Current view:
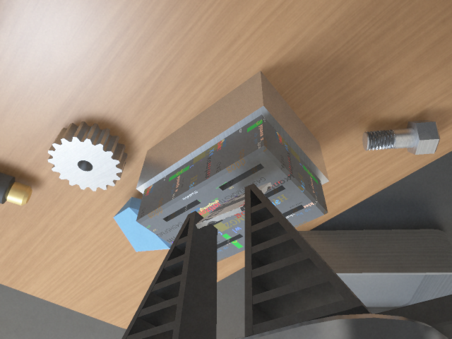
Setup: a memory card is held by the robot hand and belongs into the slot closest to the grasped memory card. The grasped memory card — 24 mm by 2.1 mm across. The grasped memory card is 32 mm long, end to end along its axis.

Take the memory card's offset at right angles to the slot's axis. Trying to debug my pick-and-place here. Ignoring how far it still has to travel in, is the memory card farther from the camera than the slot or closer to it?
Farther

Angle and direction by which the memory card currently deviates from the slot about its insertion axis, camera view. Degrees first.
4° clockwise

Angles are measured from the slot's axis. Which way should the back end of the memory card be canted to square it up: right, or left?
It should be canted right.

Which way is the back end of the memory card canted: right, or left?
It's canted left.

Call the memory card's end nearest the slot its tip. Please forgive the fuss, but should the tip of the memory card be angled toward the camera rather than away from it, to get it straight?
Yes

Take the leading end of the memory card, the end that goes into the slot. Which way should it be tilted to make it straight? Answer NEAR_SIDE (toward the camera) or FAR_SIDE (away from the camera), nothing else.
NEAR_SIDE

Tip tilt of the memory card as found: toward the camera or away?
As found, the tip is tilted 27° away from the camera.

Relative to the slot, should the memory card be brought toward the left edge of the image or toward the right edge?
It should be brought toward the left edge.

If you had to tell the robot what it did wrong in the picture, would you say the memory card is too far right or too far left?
I'd say it's too far right.

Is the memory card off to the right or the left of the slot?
It's off to the right.
